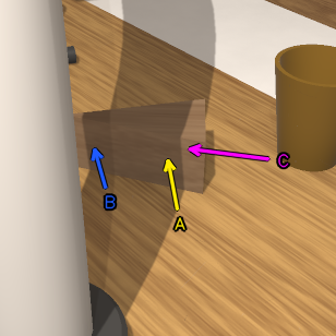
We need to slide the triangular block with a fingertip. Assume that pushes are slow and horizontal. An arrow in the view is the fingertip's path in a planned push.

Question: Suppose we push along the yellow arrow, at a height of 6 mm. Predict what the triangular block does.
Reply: It slides, and turns counterclockwise by about 30° (seen from above).

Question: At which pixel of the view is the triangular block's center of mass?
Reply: (158, 143)

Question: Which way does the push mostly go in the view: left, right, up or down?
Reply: up

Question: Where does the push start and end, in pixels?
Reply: From (177, 208) to (168, 160)
